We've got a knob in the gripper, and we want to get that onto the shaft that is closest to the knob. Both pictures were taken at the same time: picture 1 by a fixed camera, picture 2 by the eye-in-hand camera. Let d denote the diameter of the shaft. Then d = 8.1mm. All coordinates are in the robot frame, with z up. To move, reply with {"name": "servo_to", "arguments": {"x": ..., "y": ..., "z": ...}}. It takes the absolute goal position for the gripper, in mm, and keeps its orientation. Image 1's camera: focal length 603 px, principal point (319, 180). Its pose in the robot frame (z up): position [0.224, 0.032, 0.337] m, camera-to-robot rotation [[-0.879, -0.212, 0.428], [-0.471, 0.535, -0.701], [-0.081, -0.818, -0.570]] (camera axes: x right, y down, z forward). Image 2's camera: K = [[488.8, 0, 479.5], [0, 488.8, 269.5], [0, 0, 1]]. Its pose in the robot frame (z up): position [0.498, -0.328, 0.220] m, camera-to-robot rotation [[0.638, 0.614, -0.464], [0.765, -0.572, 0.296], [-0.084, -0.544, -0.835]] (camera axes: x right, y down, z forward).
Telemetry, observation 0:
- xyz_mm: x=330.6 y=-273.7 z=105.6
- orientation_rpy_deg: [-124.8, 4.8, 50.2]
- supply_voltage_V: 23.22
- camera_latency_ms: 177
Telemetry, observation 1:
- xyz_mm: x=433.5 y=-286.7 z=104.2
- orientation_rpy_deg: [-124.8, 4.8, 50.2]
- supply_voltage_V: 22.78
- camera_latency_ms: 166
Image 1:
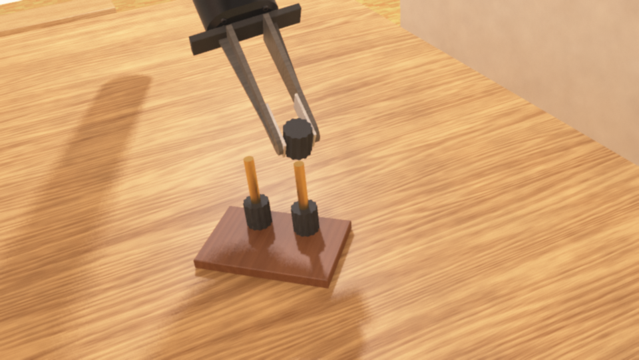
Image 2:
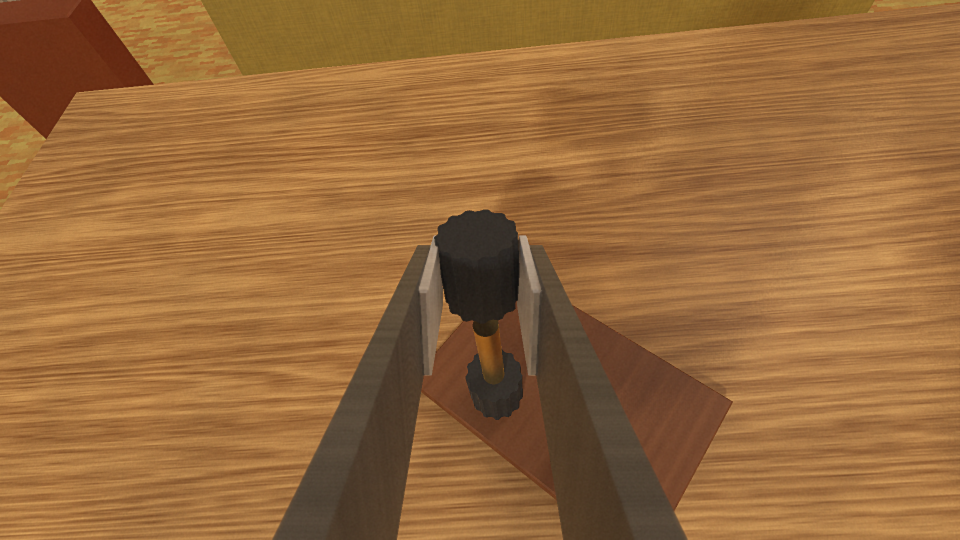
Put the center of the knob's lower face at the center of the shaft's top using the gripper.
{"name": "servo_to", "arguments": {"x": 435.2, "y": -288.4, "z": 90.2}}
